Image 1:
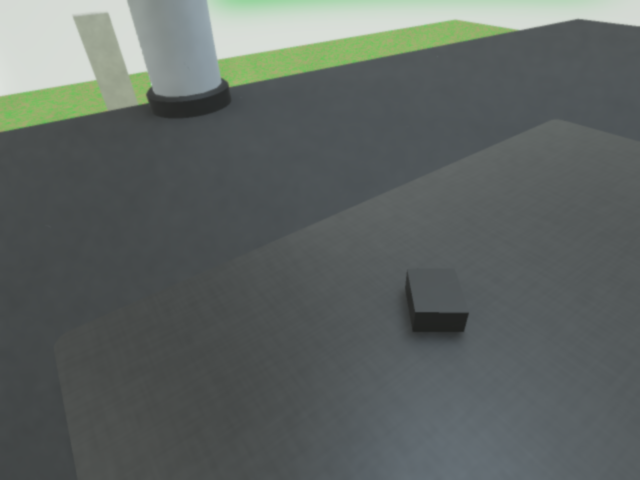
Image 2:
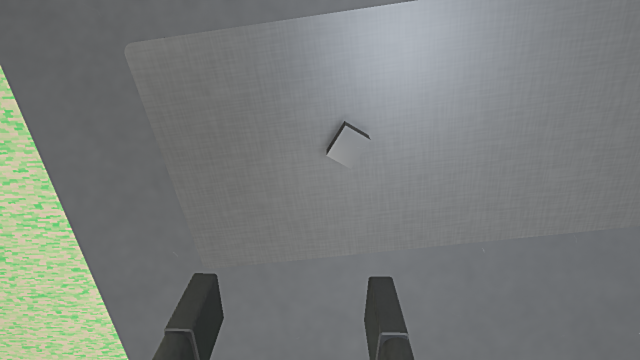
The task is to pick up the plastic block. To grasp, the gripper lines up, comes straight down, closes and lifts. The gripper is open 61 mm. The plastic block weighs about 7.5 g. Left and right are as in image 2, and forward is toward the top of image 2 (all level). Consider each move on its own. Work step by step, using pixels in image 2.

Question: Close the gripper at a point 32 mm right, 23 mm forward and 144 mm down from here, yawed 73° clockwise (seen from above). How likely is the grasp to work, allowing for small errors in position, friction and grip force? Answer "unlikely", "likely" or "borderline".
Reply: Open fingertips: (338, 101) and (356, 172)
Their height above the table: 3 mm
Way in: clear.
The fingers overlap it by 10 mm from their tips.
Width at the pads: 35 mm
Once gripped, the pads press on it head-on.
Weight: about 7.5 g
Center of mass: (347, 145), 1 mm horizontally from the middle of where it's gripped
The pads can hold that.
Answer: likely

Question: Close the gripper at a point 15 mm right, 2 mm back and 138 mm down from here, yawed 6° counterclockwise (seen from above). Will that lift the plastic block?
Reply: Open fingertips: (289, 173) and (363, 166)
Their height above the table: 9 mm
Way in: clear.
The fingers overlap it by 4 mm from their tips.
They only catch its edge, so the first finger pushes it aside.
Answer: No
